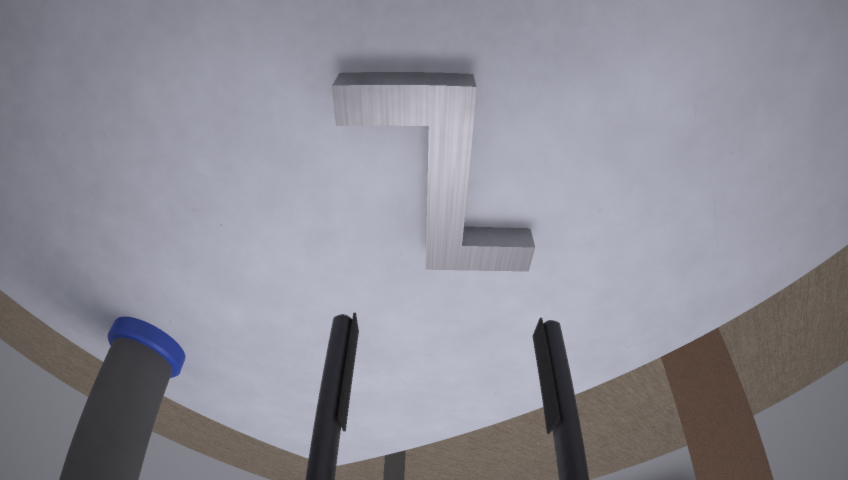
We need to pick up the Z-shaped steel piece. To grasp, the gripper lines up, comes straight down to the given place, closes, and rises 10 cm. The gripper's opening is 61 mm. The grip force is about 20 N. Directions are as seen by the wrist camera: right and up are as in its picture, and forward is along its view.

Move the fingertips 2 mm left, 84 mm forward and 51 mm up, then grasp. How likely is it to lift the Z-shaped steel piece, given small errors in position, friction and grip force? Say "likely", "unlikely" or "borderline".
likely

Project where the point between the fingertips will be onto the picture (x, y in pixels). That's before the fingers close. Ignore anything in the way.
[435, 198]

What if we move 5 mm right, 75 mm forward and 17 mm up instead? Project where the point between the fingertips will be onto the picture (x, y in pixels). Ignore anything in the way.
[449, 262]

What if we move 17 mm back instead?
[451, 337]

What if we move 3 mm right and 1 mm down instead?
[457, 328]

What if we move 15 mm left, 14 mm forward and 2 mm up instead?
[406, 313]
